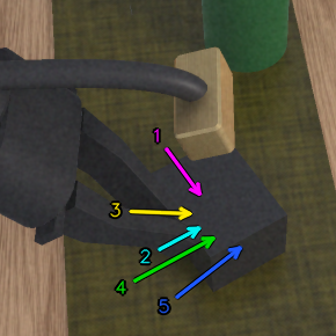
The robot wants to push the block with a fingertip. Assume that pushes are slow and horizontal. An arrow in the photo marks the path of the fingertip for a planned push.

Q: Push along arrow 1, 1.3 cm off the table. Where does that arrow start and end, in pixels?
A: From (166, 149) to (199, 194)

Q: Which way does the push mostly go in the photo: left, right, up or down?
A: down

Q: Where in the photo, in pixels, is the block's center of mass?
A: (219, 213)

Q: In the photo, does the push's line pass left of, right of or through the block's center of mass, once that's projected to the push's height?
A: Through it

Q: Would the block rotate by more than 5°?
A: No.
